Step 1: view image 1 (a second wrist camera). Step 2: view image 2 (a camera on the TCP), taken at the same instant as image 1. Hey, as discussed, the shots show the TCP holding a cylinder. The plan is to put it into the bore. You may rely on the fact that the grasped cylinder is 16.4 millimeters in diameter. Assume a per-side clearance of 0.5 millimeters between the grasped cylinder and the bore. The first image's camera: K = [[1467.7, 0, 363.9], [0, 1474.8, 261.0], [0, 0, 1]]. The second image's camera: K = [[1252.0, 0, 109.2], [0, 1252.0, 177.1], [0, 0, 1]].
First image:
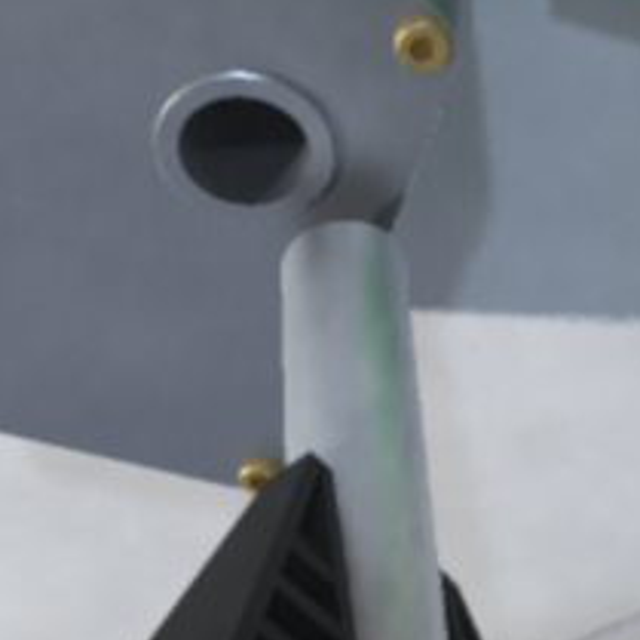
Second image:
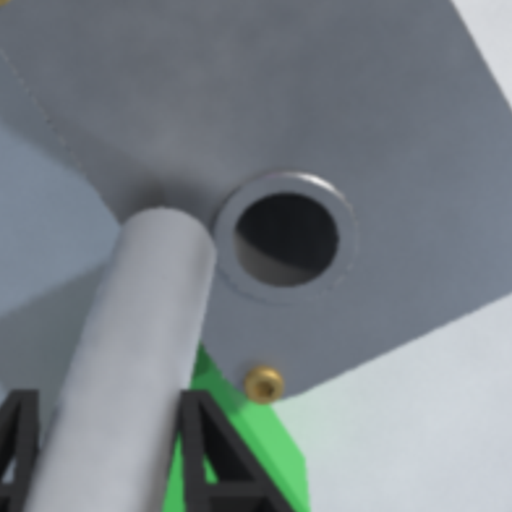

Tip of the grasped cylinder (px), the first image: [343, 267]
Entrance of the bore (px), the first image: [244, 152]
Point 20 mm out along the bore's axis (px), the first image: [224, 251]
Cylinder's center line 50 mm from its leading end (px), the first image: [364, 582]
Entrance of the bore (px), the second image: [285, 240]
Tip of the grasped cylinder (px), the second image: [164, 253]
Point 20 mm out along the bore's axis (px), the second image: [291, 299]
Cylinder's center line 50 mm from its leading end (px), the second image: [109, 448]
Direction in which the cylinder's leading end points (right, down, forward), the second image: [0.18, -0.44, 0.88]
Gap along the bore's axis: 5.3 mm
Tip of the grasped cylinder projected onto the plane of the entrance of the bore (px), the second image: [166, 238]
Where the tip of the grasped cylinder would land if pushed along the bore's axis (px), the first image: [346, 242]
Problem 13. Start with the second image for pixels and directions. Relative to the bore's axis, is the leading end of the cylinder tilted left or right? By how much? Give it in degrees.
Right, 5.7°
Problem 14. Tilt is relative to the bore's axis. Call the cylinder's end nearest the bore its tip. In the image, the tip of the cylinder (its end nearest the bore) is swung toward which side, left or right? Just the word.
right
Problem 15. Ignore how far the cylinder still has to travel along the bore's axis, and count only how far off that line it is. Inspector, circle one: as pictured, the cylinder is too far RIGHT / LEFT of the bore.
Left
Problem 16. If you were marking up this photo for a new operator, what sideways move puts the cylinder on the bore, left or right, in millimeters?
Right, 19.5 mm
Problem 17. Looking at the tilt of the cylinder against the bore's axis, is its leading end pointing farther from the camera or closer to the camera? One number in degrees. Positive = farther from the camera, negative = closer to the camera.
-3.1
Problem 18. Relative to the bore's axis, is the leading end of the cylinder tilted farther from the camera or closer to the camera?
Closer
